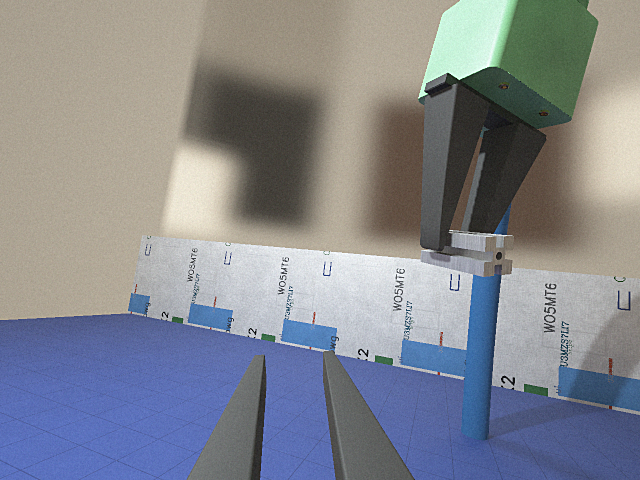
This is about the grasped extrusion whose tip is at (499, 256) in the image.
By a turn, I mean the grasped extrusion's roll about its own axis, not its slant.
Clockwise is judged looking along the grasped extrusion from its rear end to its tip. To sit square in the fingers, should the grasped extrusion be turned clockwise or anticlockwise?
Anticlockwise

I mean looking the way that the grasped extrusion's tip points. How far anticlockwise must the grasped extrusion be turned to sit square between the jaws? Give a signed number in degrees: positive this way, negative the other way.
+17

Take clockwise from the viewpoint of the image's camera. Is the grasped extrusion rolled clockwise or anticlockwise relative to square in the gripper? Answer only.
Anticlockwise
